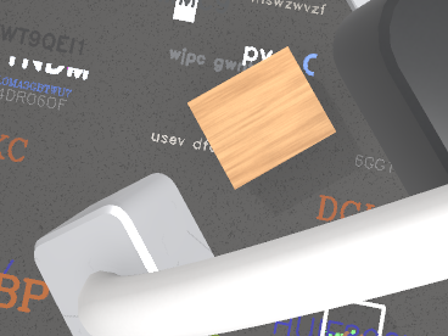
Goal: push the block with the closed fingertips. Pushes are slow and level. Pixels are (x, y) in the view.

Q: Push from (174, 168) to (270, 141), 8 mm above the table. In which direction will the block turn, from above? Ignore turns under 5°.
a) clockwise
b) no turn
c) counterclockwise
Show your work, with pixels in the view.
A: In the view, it goes mostly right.
The center of mass is at (260, 114).
The push's line passes below the center of mass.
Pushing right, below the center of mass, turns it counterclockwise.
Answer: c
